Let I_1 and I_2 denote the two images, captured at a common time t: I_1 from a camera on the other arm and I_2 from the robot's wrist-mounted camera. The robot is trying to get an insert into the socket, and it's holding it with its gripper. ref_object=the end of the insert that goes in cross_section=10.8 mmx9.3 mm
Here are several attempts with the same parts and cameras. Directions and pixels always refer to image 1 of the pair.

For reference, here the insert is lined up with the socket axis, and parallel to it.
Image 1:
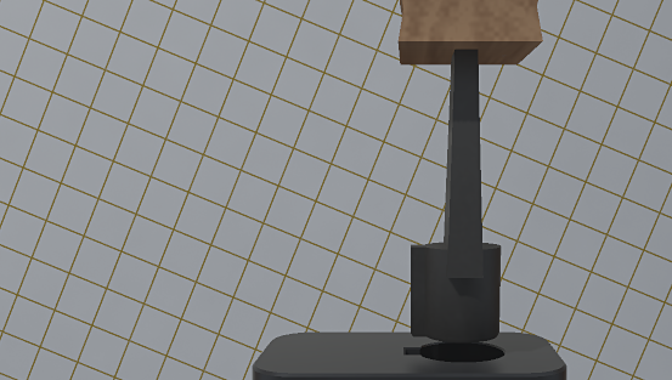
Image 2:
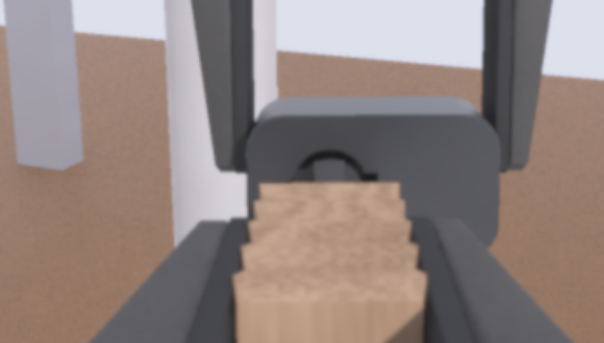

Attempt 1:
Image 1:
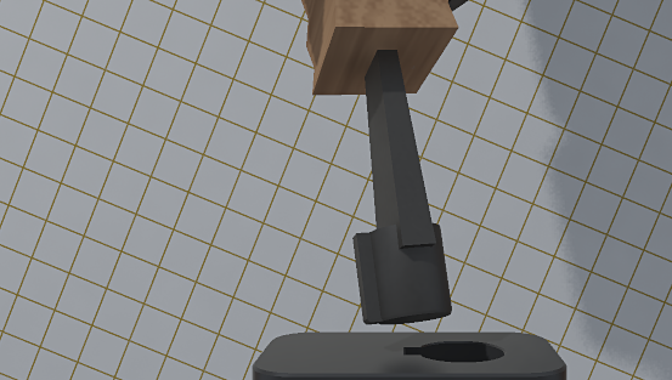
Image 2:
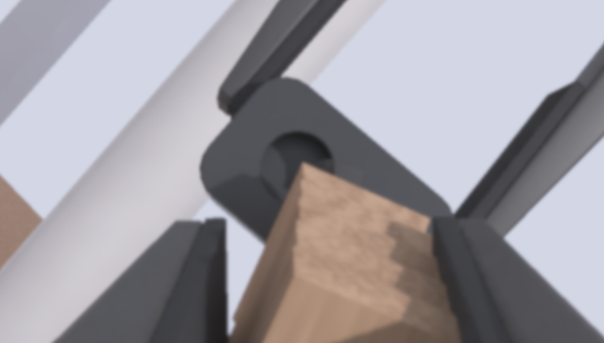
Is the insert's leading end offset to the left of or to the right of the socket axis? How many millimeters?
5.6 mm left

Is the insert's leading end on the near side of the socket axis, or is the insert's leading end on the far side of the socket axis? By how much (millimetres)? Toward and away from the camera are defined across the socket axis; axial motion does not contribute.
0.2 mm to the near side

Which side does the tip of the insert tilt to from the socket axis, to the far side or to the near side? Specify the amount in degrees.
17° to the near side

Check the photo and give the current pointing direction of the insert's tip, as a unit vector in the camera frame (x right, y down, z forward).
[0.13, 0.98, -0.14]

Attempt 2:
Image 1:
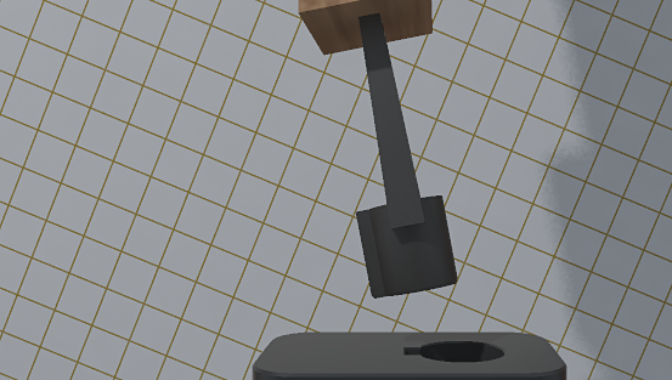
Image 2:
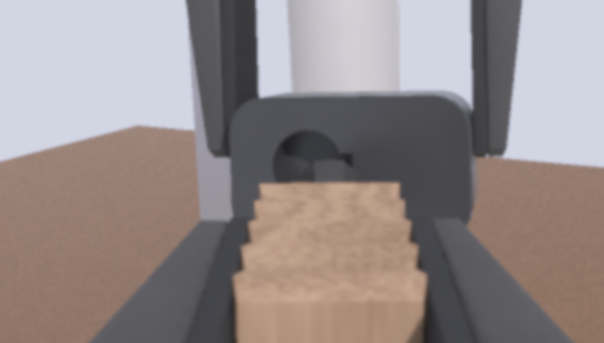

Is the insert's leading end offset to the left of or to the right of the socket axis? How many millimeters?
4.9 mm left

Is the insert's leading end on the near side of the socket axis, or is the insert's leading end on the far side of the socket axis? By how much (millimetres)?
2.3 mm to the far side

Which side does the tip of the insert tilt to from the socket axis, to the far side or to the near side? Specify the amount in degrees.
6° to the near side

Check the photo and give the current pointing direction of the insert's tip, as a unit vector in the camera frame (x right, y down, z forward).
[0.18, 0.98, 0.05]

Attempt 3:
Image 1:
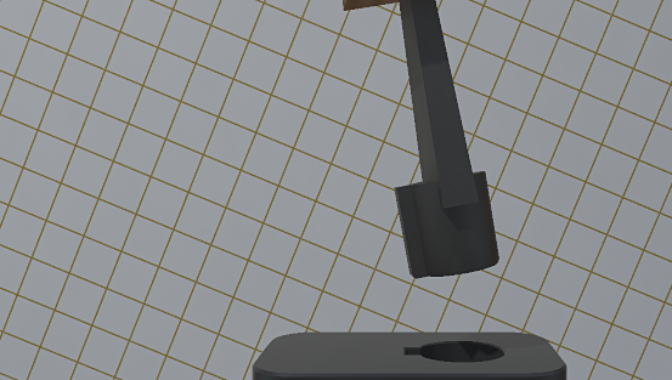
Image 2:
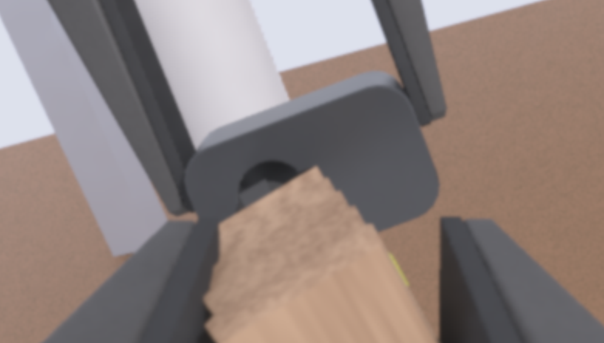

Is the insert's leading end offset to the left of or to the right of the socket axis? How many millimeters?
0.0 mm

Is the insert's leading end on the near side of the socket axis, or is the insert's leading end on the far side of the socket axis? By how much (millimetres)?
0.1 mm to the near side

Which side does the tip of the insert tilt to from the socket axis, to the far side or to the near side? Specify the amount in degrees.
1° to the far side

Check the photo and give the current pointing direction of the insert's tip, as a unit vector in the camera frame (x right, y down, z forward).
[0.18, 0.97, 0.17]

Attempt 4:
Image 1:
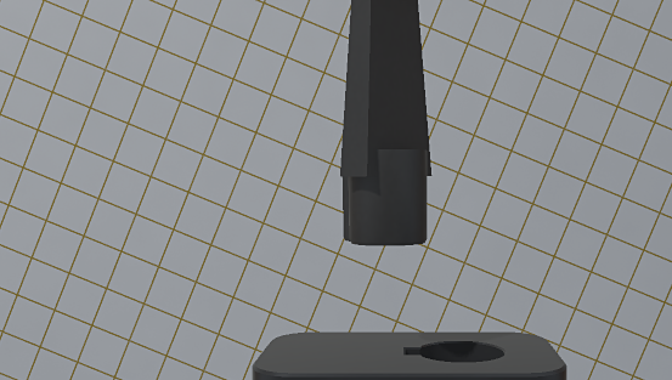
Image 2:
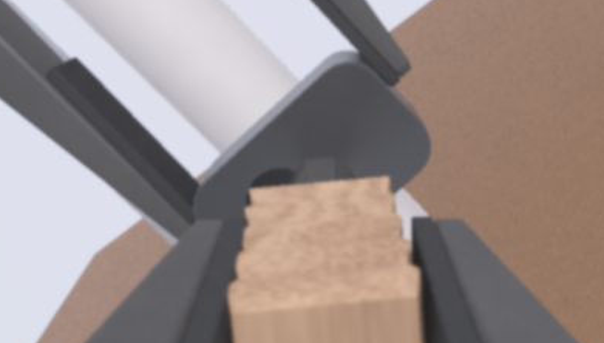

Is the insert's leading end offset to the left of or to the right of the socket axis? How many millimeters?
8.8 mm left

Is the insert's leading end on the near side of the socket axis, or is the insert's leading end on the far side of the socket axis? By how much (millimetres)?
0.1 mm to the far side

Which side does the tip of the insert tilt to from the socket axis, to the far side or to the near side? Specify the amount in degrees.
1° to the near side

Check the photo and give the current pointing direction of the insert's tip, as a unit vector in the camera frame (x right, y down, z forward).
[0.01, 0.99, 0.15]
